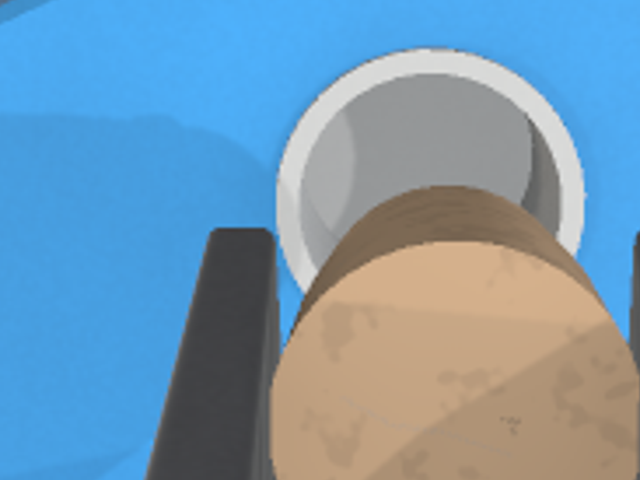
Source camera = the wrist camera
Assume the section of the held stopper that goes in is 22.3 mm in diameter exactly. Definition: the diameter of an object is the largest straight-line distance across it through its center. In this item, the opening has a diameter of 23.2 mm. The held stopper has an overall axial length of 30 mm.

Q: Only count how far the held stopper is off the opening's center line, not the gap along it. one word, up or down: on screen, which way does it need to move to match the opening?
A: up
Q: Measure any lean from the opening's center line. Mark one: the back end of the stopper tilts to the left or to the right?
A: left
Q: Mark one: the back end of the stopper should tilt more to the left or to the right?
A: right
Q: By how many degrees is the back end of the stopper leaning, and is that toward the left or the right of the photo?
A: 1.9°, toward the left.
